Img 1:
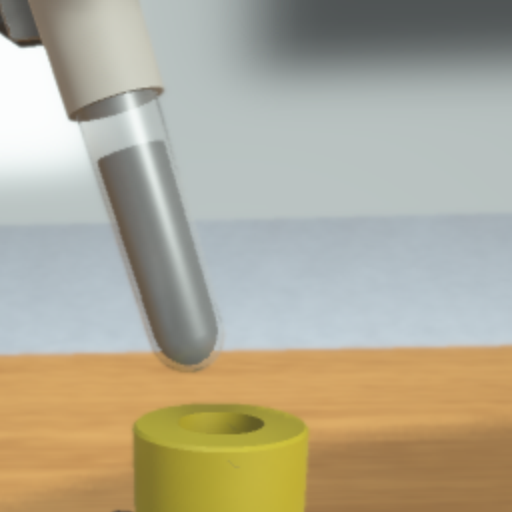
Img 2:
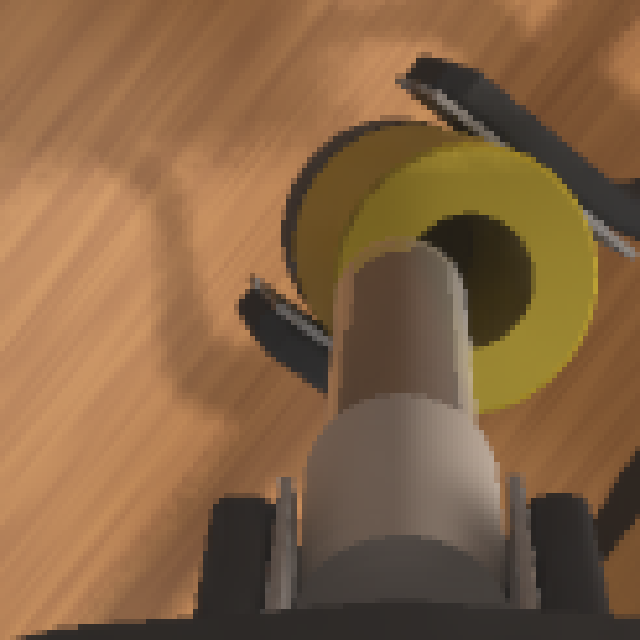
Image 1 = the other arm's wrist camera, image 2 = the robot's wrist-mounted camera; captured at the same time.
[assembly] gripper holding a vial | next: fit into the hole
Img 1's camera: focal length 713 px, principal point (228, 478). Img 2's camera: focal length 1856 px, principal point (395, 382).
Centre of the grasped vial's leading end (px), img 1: (197, 370)
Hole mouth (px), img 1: (220, 422)
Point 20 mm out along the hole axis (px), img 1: (224, 227)
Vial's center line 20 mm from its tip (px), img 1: (141, 187)
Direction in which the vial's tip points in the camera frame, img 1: [0.28, 0.90, 0.32]
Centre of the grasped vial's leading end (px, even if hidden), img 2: (400, 279)
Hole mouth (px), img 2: (468, 282)
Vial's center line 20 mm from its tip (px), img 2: (400, 414)
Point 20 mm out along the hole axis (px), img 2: (544, 332)
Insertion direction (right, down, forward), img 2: [-0.19, -0.20, 0.96]
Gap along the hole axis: 4.7 mm
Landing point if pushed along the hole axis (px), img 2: (387, 269)
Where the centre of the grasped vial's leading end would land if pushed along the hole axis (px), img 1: (197, 410)

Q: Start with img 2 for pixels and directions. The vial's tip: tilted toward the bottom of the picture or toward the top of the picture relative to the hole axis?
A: Up

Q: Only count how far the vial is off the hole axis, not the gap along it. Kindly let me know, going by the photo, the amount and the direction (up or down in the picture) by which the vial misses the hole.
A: Up, 1.0 mm

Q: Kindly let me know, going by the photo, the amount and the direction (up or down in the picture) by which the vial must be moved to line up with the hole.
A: Down, 1.0 mm

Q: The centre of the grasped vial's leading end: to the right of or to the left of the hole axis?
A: Left

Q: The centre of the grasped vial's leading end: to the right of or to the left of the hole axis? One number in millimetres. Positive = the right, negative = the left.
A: -5.7

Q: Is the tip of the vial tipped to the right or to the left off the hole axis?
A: Right
